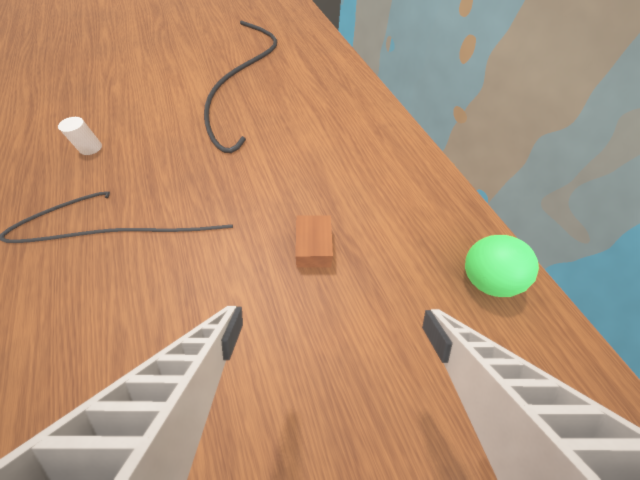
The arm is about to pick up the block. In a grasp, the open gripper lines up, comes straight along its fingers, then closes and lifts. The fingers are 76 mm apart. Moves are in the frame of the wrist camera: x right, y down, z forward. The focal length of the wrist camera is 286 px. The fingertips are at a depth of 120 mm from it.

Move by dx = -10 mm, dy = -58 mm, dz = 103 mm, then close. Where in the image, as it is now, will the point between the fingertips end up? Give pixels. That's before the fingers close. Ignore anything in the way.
[314, 207]

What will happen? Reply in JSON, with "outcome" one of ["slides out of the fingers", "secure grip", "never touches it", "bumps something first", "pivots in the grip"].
{"outcome": "never touches it"}

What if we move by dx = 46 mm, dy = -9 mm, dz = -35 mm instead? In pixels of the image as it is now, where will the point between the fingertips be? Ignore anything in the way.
[493, 320]

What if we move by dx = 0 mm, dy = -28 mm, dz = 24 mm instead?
[331, 248]
